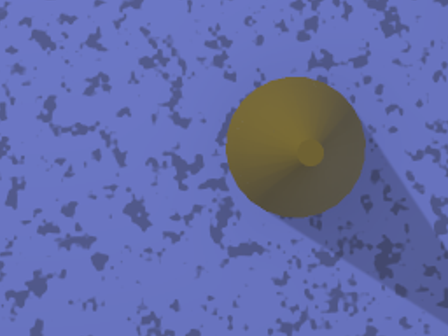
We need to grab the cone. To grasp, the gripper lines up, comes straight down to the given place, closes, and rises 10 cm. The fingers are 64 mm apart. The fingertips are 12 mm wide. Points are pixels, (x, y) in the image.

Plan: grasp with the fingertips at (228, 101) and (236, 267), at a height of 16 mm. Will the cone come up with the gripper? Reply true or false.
false
